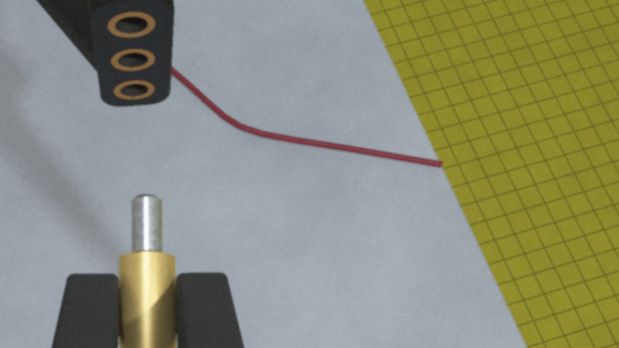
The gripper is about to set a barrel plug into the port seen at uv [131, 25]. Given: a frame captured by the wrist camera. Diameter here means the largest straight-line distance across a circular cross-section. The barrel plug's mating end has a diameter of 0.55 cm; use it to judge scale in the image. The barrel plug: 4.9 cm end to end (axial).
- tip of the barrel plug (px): [146, 196]
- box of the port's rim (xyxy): [114, 16, 147, 33]
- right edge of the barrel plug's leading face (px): [157, 196]
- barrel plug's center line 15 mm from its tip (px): [147, 280]
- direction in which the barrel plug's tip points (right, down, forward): [-0.01, -0.99, 0.17]
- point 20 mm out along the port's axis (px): [140, 130]
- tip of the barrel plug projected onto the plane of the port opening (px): [133, 43]

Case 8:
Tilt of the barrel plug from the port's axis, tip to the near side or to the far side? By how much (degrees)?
3 degrees to the near side

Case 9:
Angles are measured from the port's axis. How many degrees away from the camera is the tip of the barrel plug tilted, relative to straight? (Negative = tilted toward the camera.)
-3°

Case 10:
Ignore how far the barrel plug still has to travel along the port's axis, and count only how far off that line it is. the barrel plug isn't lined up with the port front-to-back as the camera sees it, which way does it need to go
forward, toward the camera

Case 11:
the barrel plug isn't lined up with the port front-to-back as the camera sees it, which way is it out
back, away from the camera
